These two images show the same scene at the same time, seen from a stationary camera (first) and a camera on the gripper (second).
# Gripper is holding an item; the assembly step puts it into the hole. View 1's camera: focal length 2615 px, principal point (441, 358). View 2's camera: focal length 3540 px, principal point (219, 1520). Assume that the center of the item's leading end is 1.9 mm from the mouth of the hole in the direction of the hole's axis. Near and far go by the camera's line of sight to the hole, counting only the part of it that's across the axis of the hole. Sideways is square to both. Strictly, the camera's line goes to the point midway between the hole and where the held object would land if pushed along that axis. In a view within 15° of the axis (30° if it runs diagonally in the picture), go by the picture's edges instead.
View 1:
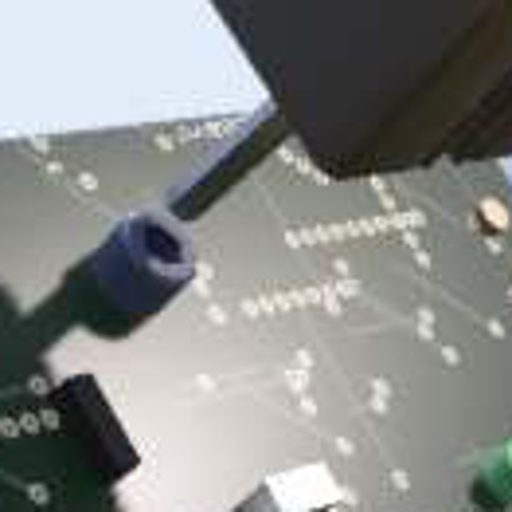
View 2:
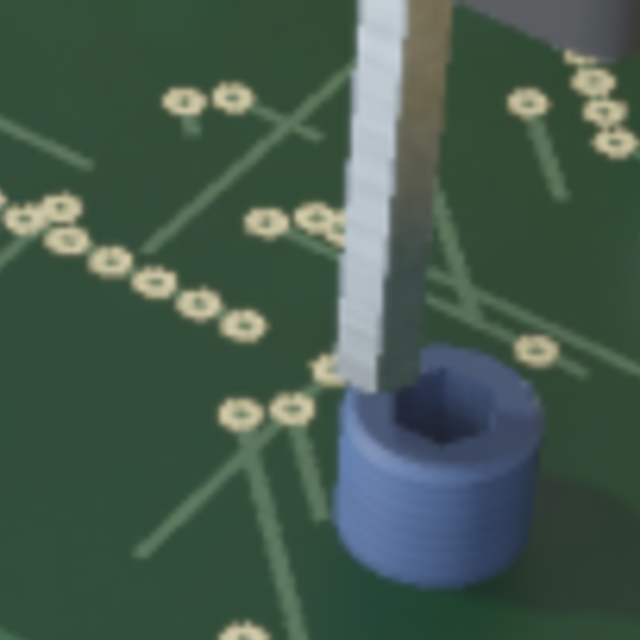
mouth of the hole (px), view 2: (443, 405)
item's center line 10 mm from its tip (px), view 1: (259, 135)
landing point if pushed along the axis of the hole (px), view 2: (374, 416)
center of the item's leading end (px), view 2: (377, 369)
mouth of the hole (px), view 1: (163, 244)
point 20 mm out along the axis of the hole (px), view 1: (318, 87)
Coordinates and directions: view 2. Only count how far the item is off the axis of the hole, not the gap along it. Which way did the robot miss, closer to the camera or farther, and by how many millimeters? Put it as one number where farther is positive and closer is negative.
-0.8 mm
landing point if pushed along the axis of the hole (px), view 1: (165, 222)
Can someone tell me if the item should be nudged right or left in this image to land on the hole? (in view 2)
It should be nudged right.
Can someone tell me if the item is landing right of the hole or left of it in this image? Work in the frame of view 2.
It's landing left of it.
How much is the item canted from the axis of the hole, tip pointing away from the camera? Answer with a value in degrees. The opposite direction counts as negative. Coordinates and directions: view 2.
-3
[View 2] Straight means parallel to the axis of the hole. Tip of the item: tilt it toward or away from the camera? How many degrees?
Away, 3°
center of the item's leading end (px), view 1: (179, 207)
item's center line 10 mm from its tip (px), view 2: (399, 98)
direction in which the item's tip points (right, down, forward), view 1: [-0.65, 0.51, 0.56]
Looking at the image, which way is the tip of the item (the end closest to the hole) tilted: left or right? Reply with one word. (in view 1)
left
